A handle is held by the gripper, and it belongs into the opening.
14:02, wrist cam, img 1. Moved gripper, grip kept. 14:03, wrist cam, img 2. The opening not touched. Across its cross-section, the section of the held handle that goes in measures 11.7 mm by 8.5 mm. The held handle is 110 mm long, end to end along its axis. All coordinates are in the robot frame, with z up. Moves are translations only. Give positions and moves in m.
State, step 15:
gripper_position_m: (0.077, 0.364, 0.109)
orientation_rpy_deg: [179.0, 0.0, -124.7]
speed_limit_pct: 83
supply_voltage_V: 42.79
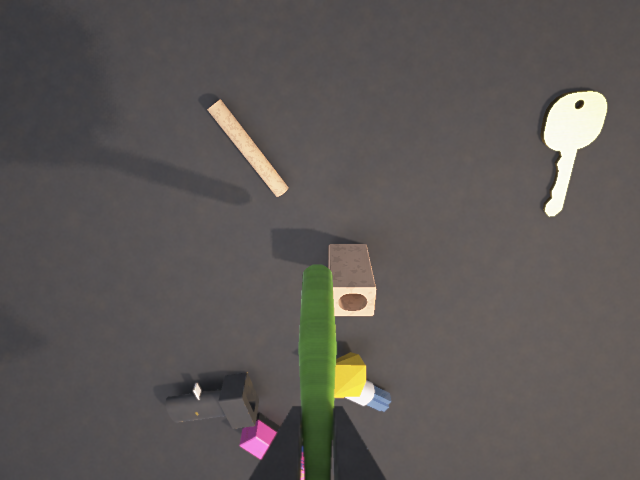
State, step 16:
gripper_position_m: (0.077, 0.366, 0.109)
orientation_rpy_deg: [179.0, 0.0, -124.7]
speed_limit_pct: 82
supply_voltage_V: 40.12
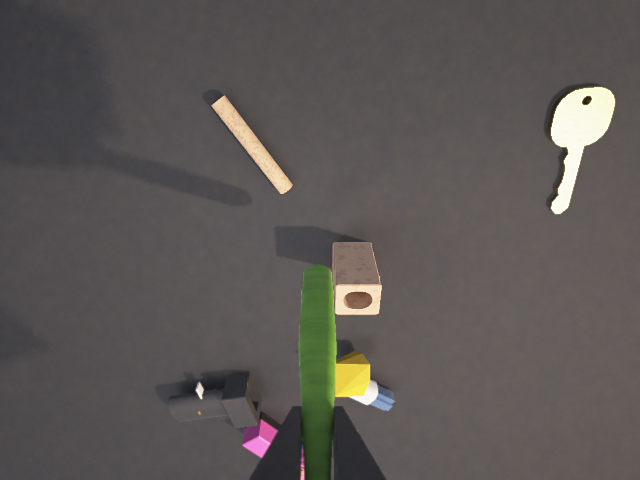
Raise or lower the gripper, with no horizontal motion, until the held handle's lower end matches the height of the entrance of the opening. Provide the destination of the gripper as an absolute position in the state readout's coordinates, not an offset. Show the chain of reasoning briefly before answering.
Now at (0.077, 0.366, 0.109)
Move by (0.000, 0.000, -0.005)
x: 0.077 + 0.000 = 0.077
y: 0.366 + 0.000 = 0.366
z: 0.109 - 0.005 = 0.104
So: (0.077, 0.366, 0.104)
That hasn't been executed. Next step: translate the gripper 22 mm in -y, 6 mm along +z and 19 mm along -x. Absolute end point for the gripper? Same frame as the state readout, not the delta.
(0.058, 0.344, 0.115)
